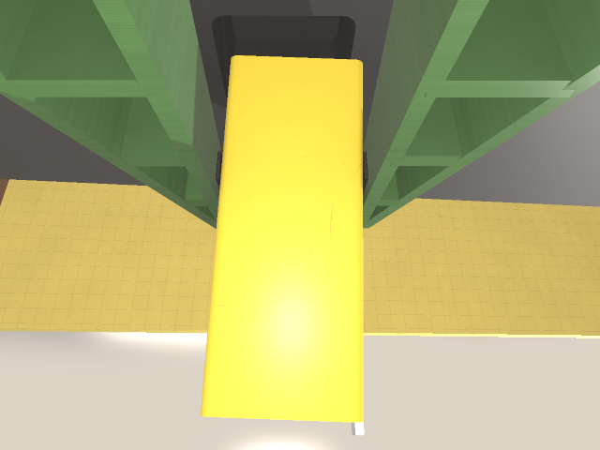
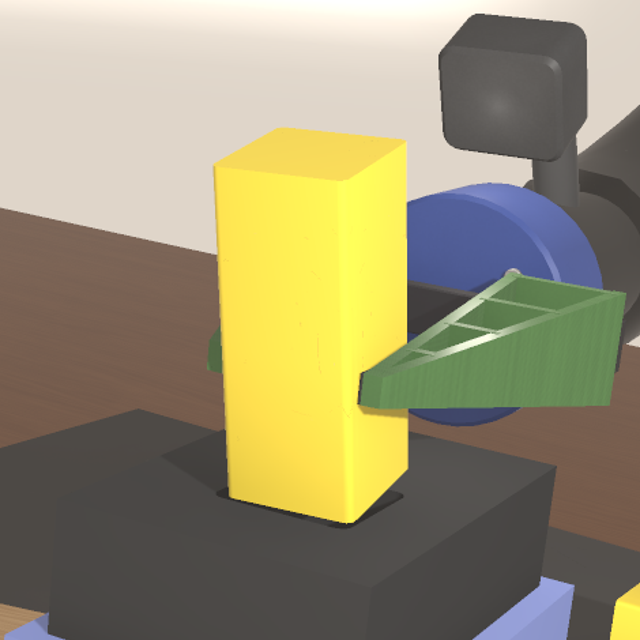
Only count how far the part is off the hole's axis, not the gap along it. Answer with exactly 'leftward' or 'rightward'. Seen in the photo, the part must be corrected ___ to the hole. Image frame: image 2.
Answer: leftward
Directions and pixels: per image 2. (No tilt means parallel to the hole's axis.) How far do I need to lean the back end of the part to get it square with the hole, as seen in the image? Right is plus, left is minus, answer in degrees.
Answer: 7°
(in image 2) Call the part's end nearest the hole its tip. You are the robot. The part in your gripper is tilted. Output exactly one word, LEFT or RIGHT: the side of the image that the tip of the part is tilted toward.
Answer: RIGHT
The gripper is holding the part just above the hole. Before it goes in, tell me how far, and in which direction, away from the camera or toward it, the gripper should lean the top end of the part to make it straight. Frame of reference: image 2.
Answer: 9 degrees, away from the camera
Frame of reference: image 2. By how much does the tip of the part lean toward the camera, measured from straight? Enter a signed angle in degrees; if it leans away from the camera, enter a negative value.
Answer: -9°
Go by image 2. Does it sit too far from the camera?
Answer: No.
